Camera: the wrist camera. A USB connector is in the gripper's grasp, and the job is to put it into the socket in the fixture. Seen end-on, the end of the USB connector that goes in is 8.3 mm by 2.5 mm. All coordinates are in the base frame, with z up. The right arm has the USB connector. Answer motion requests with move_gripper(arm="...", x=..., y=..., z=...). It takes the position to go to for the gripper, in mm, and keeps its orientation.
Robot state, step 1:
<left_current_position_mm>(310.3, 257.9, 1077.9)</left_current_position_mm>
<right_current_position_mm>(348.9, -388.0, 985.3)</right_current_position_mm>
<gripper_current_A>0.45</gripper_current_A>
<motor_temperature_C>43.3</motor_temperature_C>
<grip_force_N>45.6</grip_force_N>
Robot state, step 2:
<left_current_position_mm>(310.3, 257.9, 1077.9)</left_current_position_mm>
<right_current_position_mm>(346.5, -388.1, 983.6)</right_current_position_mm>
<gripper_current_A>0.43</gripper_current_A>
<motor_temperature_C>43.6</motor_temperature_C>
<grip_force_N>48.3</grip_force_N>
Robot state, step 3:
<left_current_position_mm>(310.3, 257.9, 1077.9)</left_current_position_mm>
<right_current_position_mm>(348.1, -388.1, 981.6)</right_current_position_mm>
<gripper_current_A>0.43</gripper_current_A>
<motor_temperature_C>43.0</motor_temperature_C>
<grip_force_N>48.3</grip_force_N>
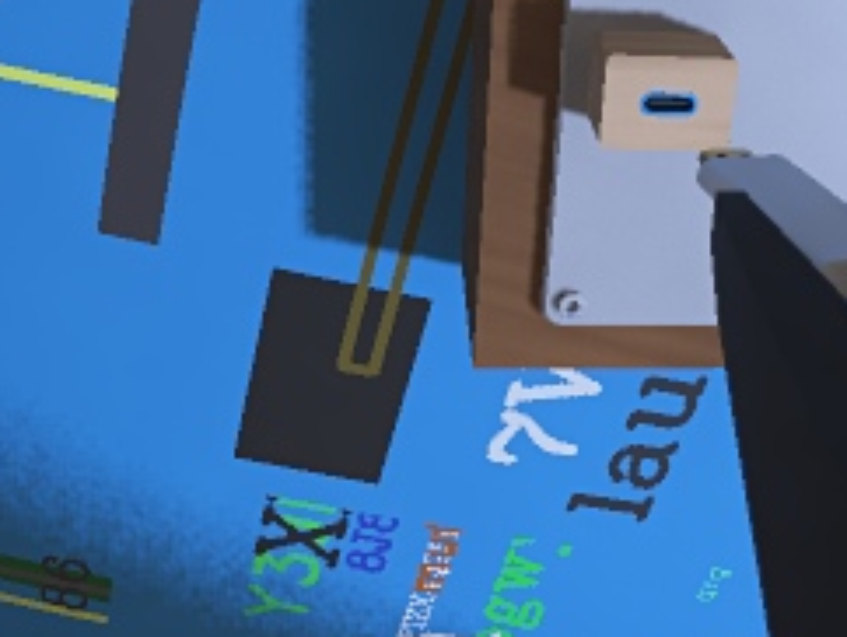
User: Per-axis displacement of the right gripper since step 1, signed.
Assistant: (-0.8, -0.1, -3.7)
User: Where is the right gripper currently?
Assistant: (348.1, -388.1, 981.6)
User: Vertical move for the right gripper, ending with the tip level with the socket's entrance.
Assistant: move_gripper(arm="right", x=348.1, y=-388.1, z=956.5)
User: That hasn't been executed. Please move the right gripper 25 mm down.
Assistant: move_gripper(arm="right", x=348.1, y=-388.1, z=956.6)
